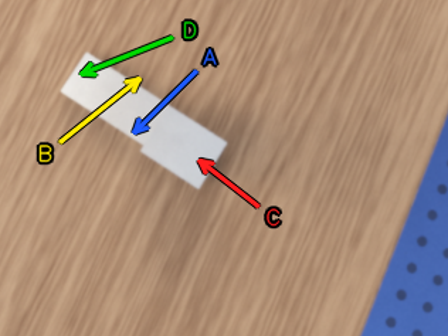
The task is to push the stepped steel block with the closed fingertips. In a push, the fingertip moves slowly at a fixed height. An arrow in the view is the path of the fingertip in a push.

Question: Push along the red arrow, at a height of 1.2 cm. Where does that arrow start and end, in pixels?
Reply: From (257, 205) to (200, 161)

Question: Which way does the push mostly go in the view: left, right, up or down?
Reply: left

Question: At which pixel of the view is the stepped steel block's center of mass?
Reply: (163, 130)

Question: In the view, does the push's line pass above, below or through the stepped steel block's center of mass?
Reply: Through it

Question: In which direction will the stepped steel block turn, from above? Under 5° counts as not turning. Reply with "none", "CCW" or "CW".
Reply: none
